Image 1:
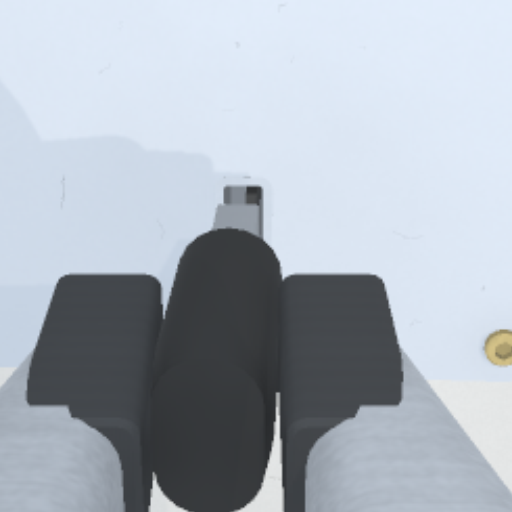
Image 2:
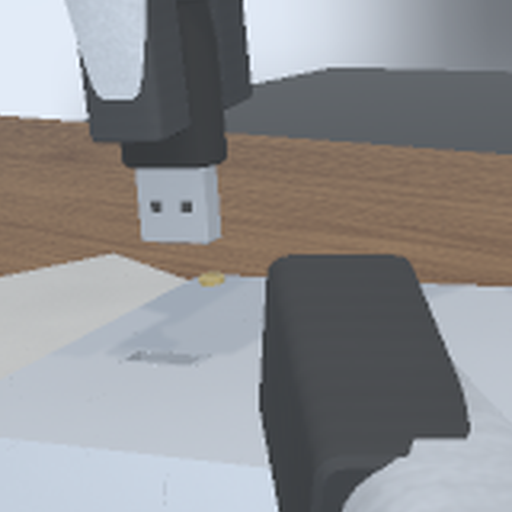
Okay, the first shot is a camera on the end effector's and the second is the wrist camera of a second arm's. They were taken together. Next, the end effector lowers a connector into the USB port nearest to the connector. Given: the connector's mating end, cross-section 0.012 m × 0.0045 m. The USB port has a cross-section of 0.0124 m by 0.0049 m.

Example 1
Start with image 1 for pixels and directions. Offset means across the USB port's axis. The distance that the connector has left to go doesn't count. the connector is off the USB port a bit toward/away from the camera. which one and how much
toward, 6 mm
